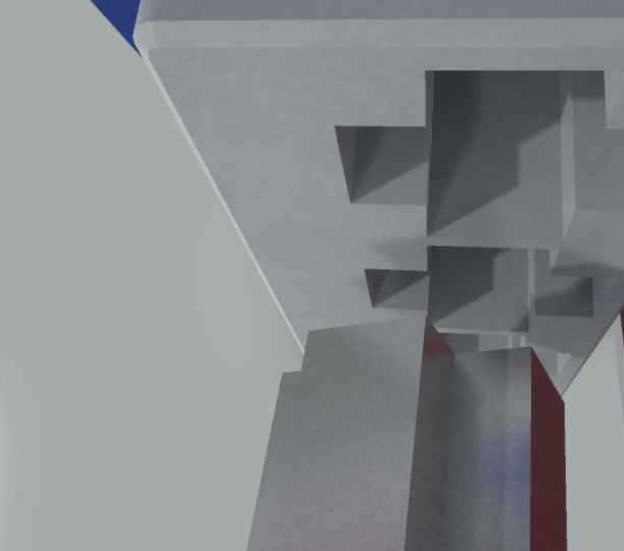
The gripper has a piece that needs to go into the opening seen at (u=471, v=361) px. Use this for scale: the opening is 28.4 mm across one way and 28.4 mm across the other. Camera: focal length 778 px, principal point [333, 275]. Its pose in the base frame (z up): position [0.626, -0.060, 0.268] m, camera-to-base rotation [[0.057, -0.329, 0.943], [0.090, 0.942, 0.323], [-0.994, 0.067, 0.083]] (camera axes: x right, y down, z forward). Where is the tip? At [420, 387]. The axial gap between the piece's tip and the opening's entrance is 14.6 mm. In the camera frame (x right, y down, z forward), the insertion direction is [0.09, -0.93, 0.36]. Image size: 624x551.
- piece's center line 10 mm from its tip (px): [411, 480]
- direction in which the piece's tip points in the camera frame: [0.14, -0.83, 0.54]
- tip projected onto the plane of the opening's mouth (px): [426, 257]
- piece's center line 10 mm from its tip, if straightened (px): [415, 486]
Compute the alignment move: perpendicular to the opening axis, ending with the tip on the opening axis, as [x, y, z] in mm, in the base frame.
[30.5, 27.6, -7.4]
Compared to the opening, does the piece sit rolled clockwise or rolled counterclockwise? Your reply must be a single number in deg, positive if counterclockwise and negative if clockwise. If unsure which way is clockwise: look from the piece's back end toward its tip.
22
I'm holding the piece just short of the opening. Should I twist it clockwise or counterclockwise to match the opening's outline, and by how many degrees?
Clockwise, 22 degrees.
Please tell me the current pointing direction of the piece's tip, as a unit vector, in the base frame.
[0.79, -0.59, -0.15]
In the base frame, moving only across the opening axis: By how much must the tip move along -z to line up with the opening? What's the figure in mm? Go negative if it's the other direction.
7.4
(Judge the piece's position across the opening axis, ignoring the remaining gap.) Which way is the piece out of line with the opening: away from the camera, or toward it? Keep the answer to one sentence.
It is out of line toward the camera.
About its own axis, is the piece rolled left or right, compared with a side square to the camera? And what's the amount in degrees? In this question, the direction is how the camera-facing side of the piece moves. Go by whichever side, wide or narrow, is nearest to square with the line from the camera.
25° left
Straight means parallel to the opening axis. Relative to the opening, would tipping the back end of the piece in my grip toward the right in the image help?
Yes
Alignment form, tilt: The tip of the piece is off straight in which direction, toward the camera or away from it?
The tip is off straight by 12° away from the camera.
